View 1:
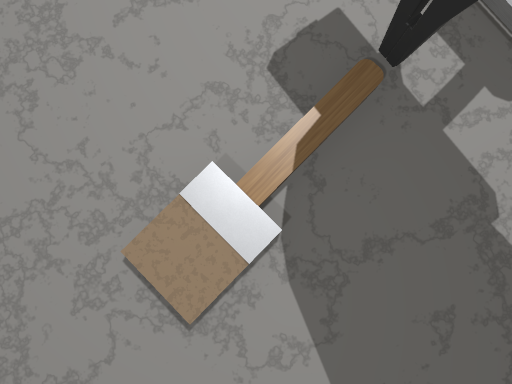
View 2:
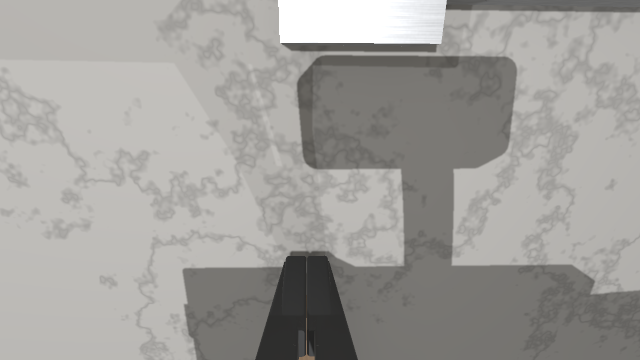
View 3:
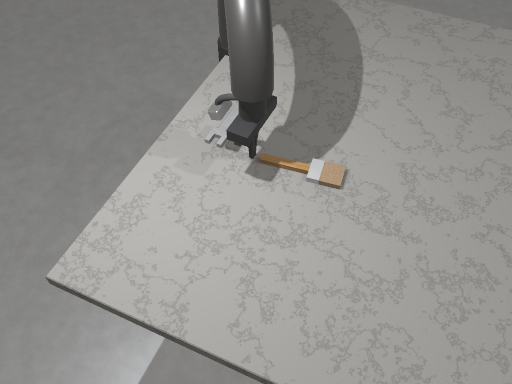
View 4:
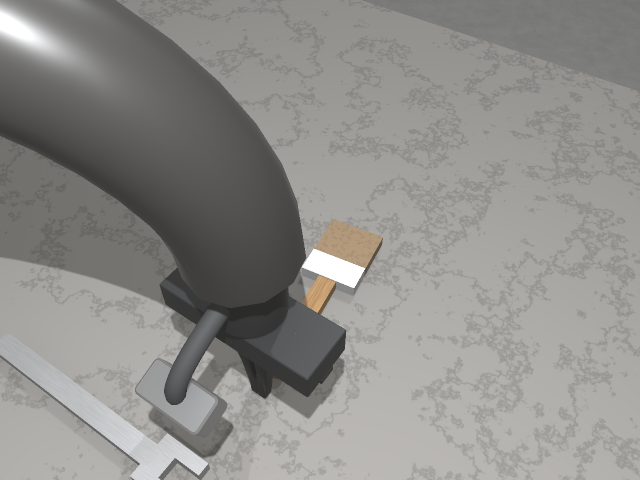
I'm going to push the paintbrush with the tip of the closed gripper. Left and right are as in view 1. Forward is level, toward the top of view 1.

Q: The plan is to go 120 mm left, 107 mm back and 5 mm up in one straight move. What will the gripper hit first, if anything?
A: The paintbrush
